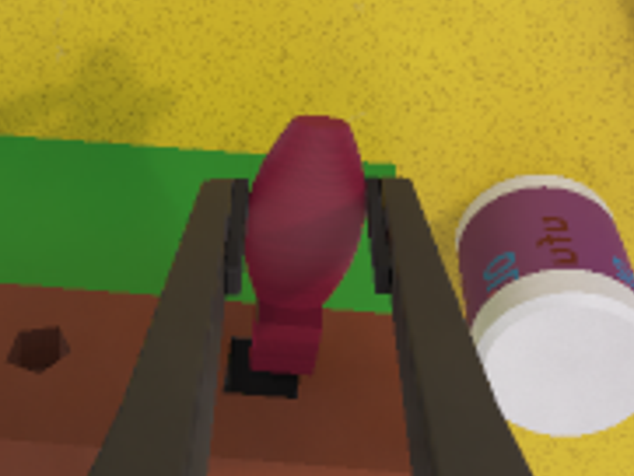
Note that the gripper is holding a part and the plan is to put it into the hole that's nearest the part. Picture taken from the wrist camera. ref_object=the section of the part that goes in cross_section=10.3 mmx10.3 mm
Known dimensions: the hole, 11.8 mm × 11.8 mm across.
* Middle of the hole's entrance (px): (263, 366)
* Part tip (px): (282, 347)
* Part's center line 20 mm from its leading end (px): (296, 263)
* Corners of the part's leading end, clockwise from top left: (254, 320), (311, 325), (311, 375), (251, 370)
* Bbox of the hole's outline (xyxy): [223, 337, 300, 397]
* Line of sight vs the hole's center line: 44°
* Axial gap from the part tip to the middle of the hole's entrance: 3.3 mm
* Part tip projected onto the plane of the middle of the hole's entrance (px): (281, 362)
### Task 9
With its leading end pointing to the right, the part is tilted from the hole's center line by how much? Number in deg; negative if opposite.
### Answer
-4
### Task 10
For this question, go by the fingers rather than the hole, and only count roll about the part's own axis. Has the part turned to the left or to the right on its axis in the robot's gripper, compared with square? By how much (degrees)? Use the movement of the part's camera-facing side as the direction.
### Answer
1° left
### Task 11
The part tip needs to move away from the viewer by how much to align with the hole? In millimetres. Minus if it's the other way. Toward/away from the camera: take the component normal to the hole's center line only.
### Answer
-1.1
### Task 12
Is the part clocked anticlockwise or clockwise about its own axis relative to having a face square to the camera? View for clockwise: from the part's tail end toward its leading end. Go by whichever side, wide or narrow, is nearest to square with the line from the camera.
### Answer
Anticlockwise
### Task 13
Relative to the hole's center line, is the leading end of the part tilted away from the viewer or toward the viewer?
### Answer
Away
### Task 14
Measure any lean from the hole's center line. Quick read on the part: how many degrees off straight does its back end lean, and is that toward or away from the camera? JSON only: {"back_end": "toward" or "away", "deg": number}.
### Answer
{"back_end": "toward", "deg": 7}
